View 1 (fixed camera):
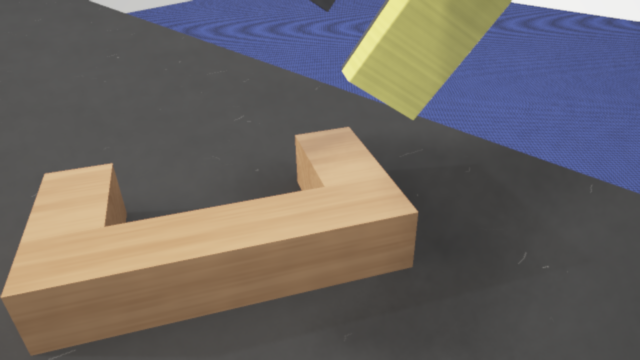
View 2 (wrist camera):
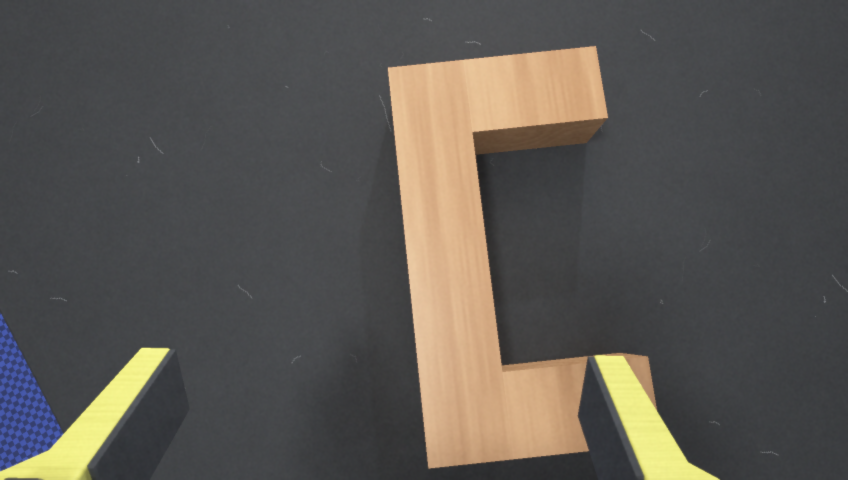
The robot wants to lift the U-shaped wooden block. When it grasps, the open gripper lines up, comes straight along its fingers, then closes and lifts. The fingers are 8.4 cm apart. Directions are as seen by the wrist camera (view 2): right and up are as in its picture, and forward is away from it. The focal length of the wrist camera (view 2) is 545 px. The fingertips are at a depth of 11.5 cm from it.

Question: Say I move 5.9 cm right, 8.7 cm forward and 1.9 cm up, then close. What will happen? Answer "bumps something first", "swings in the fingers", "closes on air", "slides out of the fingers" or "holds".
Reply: bumps something first
